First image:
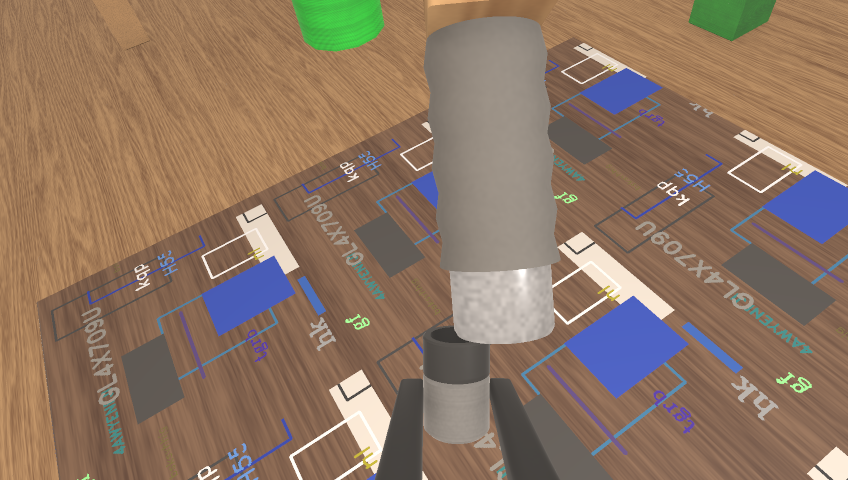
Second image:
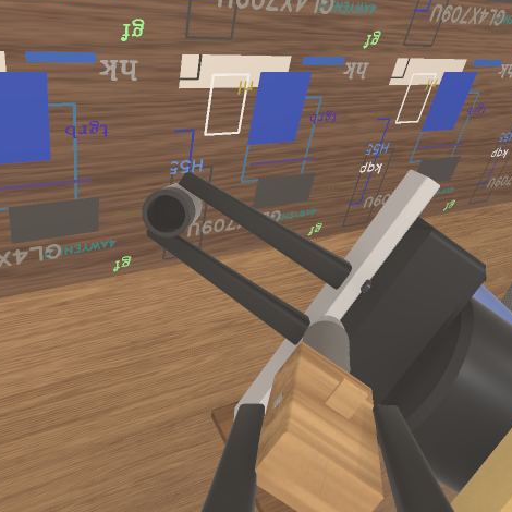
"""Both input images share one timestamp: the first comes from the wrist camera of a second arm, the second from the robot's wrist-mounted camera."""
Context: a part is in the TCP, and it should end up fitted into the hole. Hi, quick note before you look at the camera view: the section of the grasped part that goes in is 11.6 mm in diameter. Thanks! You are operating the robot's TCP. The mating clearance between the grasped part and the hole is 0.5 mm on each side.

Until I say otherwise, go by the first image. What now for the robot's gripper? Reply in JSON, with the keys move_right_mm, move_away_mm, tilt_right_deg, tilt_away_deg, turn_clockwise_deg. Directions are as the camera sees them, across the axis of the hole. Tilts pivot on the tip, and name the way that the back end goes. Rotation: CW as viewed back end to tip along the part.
{"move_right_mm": -7.5, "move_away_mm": 61.6, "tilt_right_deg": 4, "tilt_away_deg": -2, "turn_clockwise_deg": 0}
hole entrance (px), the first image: [456, 334]
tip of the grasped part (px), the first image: [504, 330]
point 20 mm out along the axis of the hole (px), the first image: [456, 252]
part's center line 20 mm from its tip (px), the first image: [491, 158]
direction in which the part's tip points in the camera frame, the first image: [0.08, 0.99, 0.07]
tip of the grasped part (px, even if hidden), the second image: [326, 332]
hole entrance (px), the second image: [166, 214]
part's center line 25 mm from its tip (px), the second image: [324, 368]
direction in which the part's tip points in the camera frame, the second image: [0.06, -0.23, 0.97]
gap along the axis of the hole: 20.2 mm
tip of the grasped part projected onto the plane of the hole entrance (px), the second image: [323, 311]

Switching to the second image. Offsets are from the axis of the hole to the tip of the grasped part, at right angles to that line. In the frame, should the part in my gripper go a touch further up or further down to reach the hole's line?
up

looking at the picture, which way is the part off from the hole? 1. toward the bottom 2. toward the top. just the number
1
